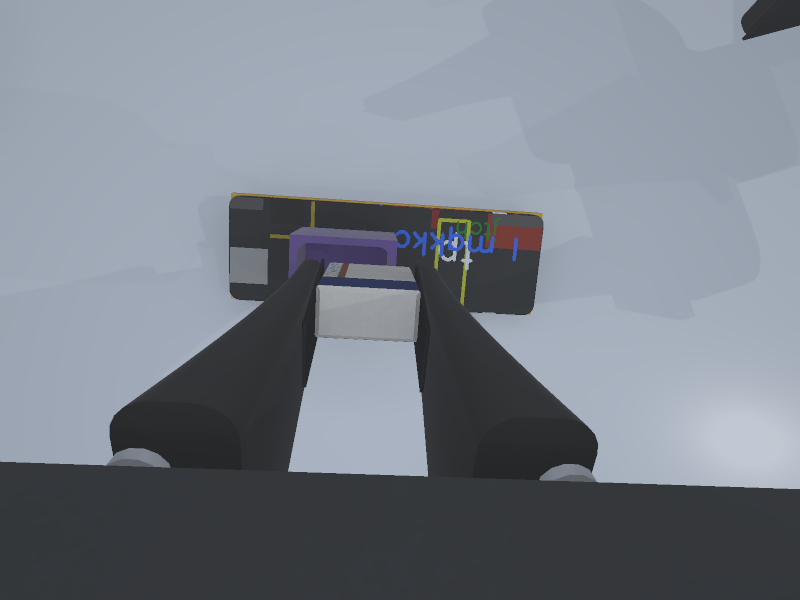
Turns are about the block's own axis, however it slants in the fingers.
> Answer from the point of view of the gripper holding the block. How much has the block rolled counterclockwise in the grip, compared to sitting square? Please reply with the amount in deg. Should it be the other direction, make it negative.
0.0

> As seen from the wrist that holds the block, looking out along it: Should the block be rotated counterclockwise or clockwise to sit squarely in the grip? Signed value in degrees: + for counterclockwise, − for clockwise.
0.0
